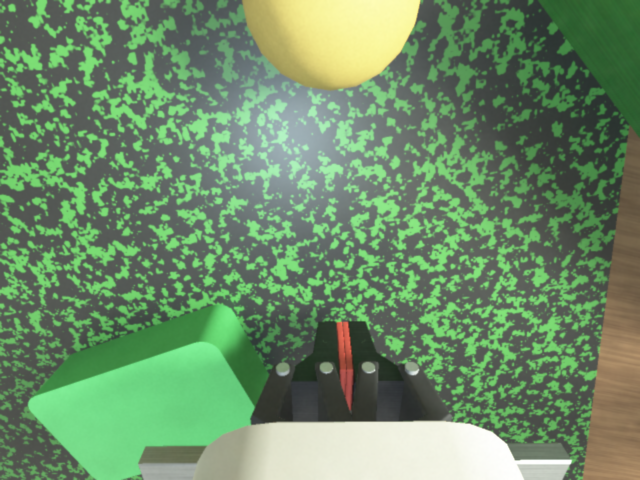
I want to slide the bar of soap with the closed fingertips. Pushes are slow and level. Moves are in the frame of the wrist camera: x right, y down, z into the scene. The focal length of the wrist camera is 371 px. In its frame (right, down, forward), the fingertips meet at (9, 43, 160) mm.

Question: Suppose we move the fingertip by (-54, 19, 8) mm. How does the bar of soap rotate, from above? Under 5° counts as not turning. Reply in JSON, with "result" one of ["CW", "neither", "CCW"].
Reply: {"result": "neither"}
